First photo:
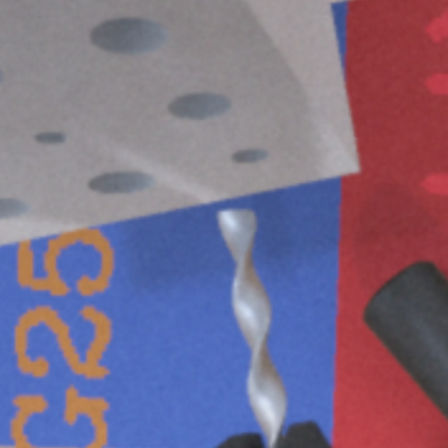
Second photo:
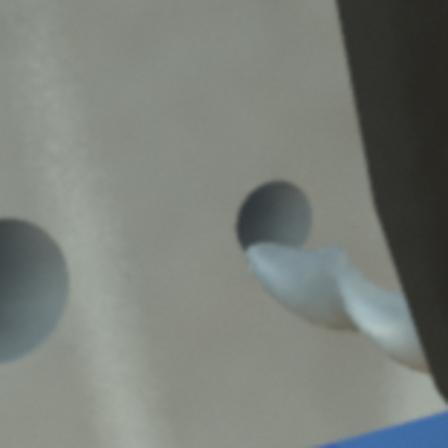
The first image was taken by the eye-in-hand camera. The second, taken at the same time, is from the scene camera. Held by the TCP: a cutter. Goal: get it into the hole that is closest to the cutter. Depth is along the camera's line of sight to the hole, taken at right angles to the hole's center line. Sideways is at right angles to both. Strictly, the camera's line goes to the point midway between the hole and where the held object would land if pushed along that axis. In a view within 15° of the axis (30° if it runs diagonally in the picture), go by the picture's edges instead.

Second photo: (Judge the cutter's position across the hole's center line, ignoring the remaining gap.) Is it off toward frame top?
No

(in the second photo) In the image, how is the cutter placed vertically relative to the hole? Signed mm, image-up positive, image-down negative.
-1.9 mm

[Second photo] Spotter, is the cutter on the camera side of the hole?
Yes

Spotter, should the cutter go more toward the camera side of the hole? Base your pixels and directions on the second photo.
No
